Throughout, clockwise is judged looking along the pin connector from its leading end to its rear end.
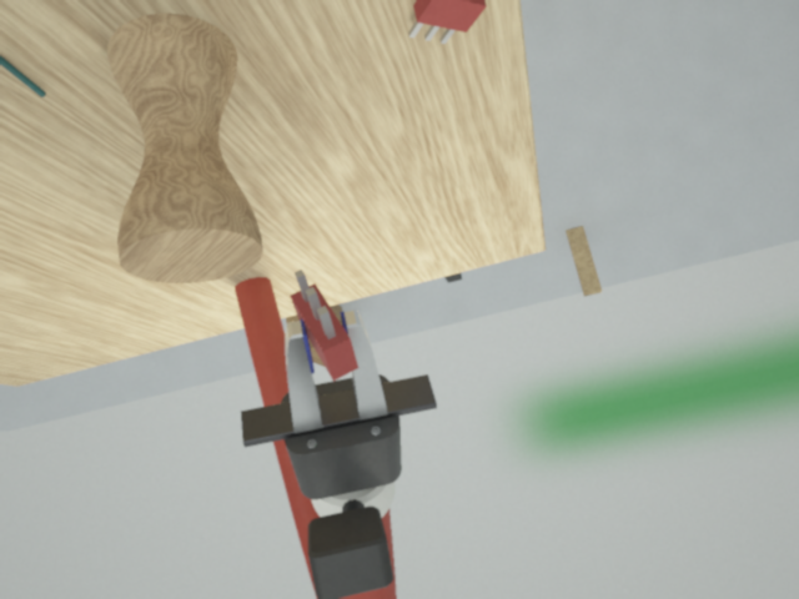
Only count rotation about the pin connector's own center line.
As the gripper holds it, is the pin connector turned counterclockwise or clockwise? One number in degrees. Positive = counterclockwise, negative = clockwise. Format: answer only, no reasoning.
+17
